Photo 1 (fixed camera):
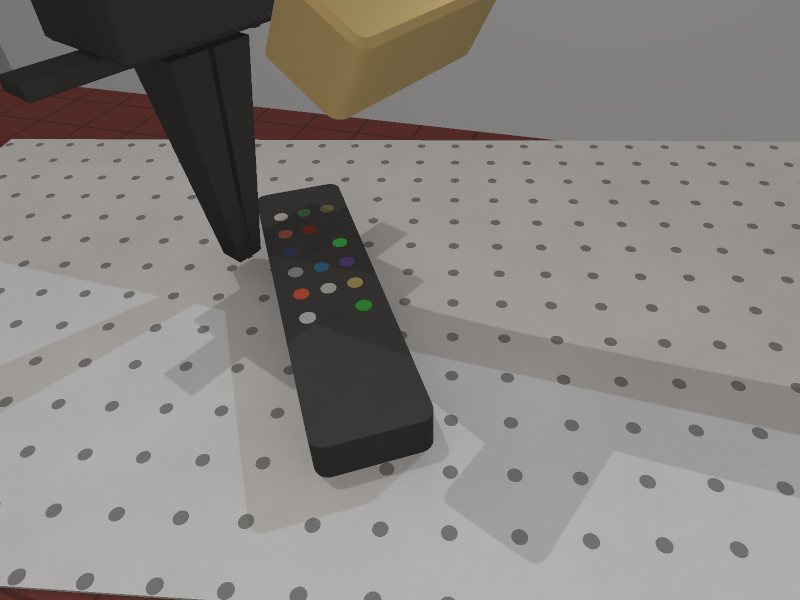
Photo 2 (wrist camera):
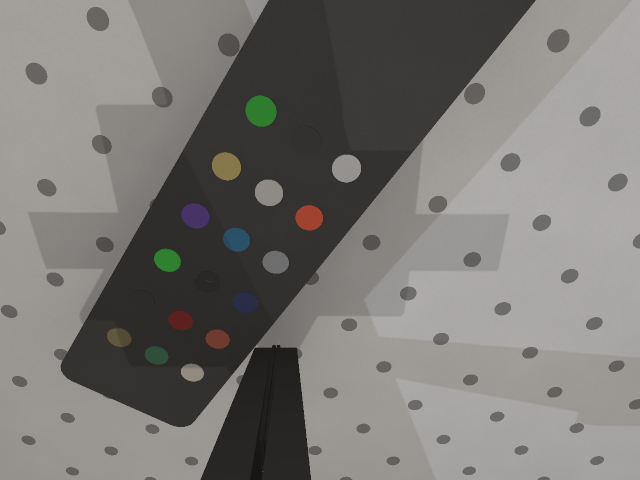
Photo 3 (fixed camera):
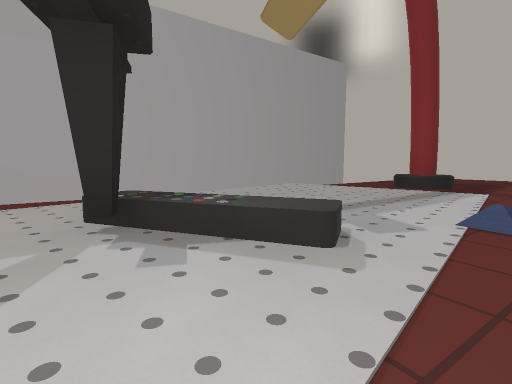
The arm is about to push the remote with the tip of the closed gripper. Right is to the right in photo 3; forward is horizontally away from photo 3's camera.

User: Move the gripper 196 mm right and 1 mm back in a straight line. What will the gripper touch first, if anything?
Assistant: The remote
